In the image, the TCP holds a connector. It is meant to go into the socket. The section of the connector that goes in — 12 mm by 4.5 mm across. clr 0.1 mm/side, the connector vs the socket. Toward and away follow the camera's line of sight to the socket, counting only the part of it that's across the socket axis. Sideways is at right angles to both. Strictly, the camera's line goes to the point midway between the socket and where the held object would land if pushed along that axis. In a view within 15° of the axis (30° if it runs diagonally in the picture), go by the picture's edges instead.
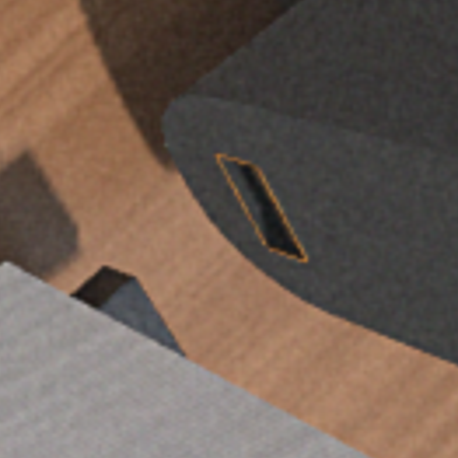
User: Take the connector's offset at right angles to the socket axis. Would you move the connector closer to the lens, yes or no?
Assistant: Yes

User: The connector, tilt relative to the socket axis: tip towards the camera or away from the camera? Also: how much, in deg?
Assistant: Away, 1 deg

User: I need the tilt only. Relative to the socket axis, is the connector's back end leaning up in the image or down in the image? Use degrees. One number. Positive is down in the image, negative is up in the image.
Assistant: 4

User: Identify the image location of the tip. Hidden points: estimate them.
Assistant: (146, 310)

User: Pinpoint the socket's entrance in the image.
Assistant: (261, 207)

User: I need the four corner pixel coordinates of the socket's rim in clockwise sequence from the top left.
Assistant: (217, 155), (256, 166), (306, 260), (267, 246)

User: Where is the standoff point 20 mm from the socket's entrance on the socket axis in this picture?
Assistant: (105, 330)

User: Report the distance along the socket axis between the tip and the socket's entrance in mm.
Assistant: 13.2 mm

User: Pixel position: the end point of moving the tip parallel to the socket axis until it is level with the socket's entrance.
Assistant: (245, 233)

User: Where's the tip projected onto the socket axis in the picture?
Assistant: (158, 288)

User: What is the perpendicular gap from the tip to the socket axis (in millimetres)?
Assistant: 7.1 mm
